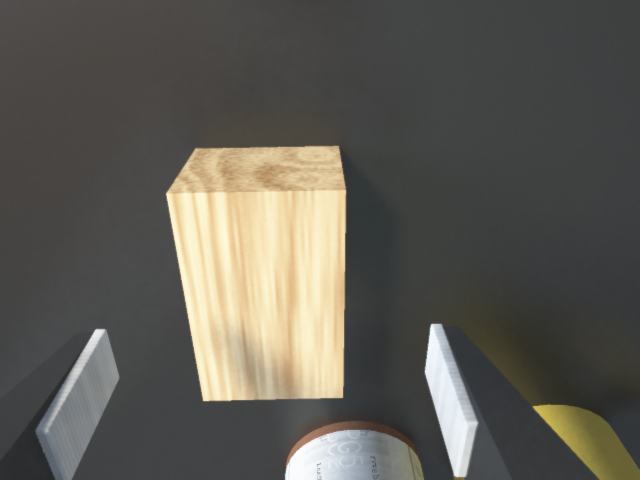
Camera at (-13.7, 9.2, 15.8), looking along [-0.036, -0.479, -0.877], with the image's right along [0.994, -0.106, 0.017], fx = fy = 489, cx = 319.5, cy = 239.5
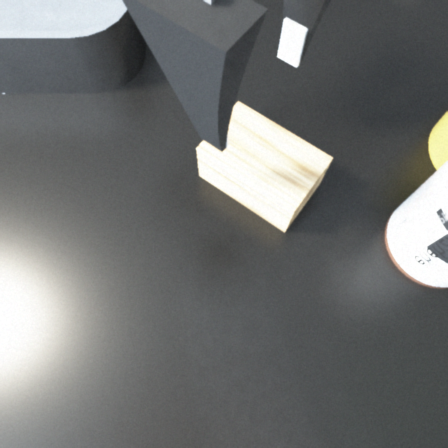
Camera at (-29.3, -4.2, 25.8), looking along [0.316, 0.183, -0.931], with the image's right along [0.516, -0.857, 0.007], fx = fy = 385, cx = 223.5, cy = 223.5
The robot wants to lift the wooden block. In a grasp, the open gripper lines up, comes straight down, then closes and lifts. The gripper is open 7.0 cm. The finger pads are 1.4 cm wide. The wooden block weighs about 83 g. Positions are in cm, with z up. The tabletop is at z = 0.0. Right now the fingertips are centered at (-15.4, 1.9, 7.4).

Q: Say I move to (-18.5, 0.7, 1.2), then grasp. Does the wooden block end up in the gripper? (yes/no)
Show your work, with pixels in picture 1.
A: Open fingertips: (101, 267) and (302, 264)
Their height above the table: 1.2 cm
Way in: a finger hits the wooden block at (302, 289).
Answer: no

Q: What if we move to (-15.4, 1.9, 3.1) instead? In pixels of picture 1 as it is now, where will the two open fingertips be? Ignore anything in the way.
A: (167, 254) and (400, 250)

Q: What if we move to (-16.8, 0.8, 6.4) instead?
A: (88, 367) and (365, 362)

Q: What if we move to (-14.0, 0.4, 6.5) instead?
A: (202, 368) and (478, 363)

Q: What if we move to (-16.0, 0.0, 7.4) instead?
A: (114, 415) and (403, 410)

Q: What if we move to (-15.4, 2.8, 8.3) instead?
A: (84, 350) and (436, 344)

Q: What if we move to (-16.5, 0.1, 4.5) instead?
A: (132, 336) and (370, 332)

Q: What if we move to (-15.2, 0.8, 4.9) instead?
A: (167, 321) and (417, 317)
